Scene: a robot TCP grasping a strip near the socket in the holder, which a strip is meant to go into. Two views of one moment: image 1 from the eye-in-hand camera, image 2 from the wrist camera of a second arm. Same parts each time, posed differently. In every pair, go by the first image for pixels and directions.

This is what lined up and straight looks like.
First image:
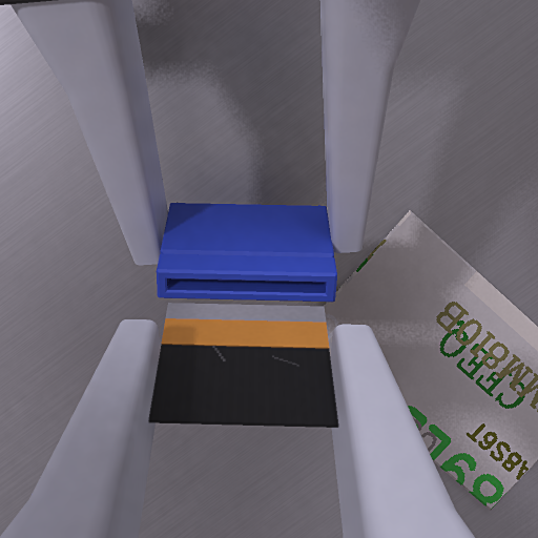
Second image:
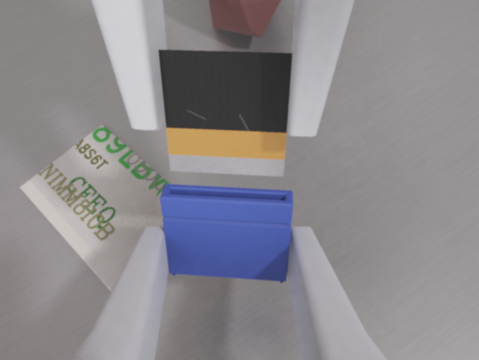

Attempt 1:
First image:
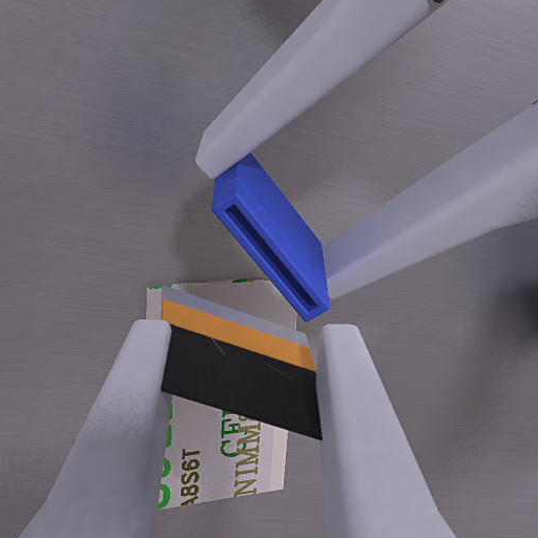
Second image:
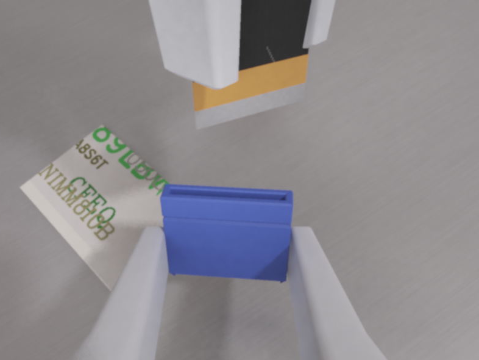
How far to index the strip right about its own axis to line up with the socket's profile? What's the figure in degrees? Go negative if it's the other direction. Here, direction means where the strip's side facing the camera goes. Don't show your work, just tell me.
30

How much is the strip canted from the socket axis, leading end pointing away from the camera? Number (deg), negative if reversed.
4

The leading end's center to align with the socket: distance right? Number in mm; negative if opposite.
5.9
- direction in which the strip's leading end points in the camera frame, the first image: [-0.07, -0.44, 0.89]
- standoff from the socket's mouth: 16.9 mm

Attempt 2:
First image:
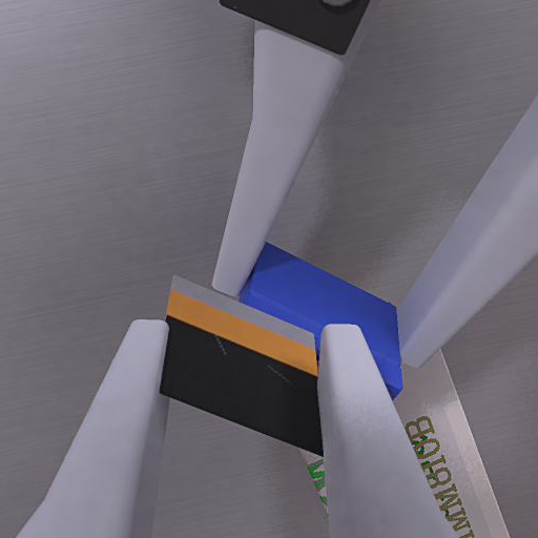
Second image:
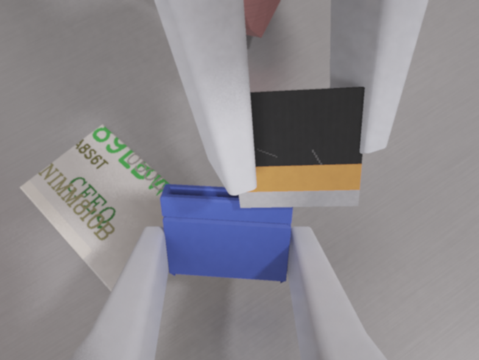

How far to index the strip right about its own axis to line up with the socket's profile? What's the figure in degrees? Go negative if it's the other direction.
0

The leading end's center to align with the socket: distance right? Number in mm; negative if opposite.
12.0
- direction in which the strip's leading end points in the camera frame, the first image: [0.03, -0.51, 0.86]
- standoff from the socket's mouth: 1.2 mm
